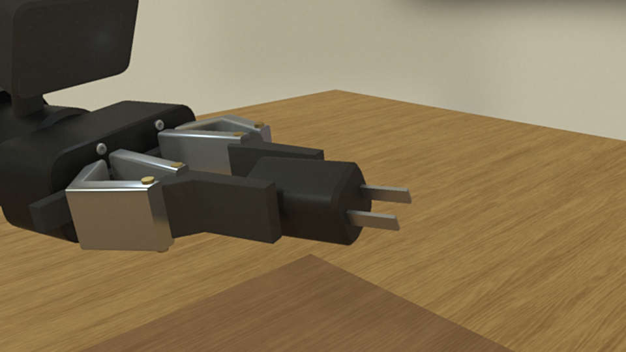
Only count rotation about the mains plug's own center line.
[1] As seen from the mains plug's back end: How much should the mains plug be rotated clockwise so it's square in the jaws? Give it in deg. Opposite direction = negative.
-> -23
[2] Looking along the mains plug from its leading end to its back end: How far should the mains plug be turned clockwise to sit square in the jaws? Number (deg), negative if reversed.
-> 23
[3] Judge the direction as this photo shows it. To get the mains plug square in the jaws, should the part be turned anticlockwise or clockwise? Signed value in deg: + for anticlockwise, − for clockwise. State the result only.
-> -23
